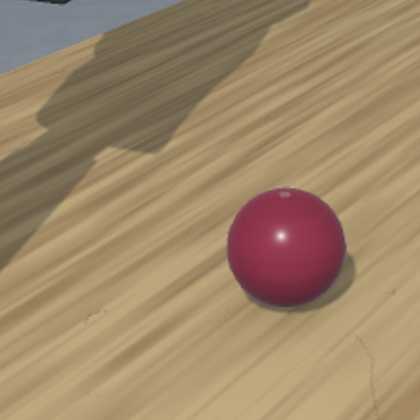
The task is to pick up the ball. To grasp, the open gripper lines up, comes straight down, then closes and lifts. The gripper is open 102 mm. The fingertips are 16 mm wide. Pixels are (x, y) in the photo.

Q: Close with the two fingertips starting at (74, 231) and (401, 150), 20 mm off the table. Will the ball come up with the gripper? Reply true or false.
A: false
